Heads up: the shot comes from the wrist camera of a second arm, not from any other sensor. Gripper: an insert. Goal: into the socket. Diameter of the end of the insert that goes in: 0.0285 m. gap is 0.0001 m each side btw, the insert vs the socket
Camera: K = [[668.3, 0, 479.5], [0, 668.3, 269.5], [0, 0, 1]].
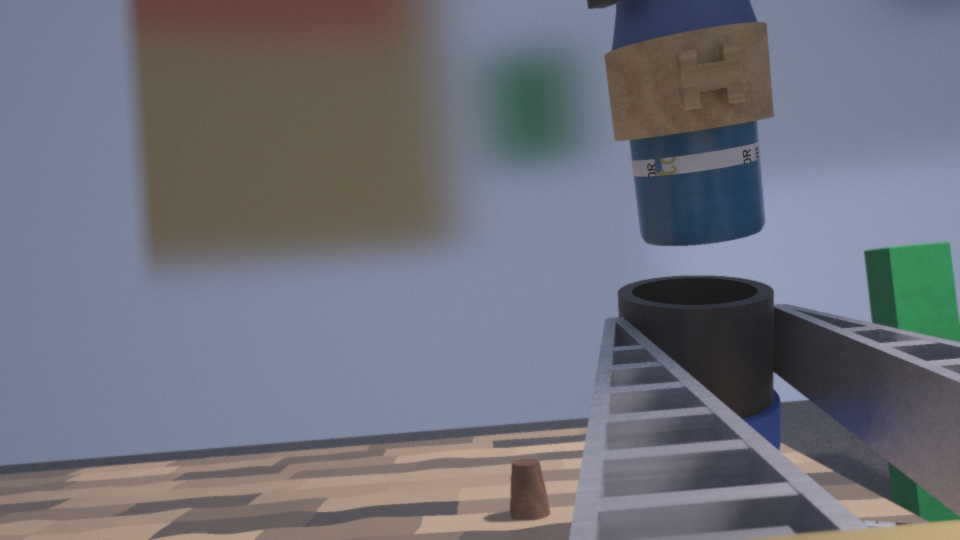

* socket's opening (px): (693, 290)
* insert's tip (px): (701, 233)
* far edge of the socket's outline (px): (693, 277)
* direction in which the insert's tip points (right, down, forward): [0.16, 0.97, 0.18]
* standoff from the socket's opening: 0.0131 m
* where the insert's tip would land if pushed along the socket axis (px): (702, 287)

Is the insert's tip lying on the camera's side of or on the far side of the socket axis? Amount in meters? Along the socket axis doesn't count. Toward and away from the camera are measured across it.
0.0034 m to the far side

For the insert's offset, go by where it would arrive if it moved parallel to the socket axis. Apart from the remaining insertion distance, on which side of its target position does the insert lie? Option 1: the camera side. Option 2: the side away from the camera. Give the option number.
2

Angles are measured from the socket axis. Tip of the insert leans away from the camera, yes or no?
Yes

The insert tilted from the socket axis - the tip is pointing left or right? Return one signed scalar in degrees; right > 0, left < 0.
+4

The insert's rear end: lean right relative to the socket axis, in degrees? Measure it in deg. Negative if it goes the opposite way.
-4
